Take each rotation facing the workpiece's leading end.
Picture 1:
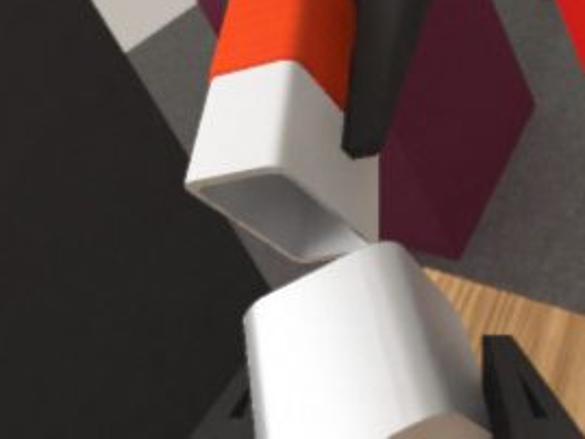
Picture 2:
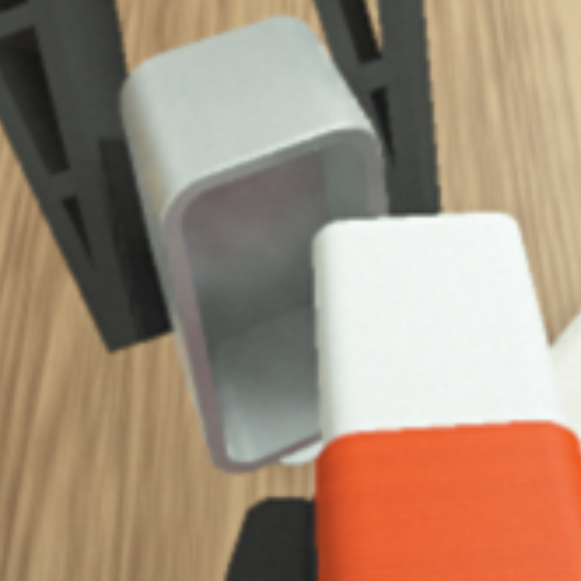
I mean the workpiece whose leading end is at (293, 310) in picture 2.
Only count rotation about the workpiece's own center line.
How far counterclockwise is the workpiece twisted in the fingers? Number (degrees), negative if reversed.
-18.6
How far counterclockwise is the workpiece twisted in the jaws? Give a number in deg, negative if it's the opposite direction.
-18.6
